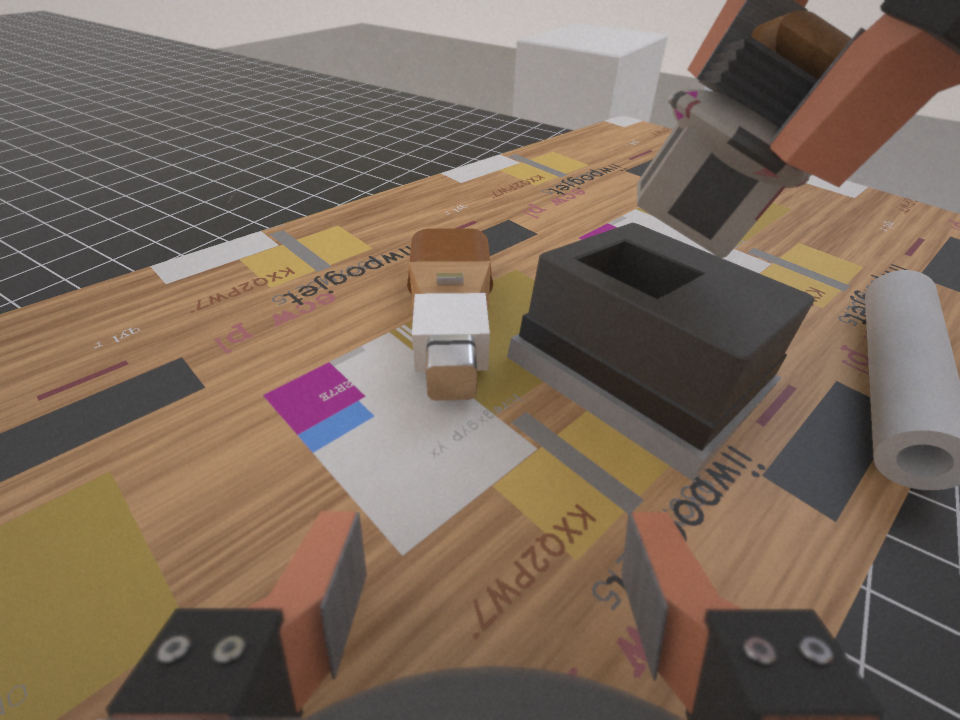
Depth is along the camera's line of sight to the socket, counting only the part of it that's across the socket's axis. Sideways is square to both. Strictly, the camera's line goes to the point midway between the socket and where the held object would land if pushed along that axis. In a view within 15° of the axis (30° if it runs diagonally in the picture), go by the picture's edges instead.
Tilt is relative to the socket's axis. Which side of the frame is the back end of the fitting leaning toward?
Right
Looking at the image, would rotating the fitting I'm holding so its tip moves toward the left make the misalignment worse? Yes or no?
Yes
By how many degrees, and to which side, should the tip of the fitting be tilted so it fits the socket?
19° to the right
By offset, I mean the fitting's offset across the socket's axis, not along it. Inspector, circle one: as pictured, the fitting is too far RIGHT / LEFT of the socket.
Right
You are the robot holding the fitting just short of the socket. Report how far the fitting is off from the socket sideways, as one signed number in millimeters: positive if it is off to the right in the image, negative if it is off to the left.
+5.9 mm
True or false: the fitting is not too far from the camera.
True
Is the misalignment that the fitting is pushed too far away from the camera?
No
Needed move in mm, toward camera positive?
-1.8 mm
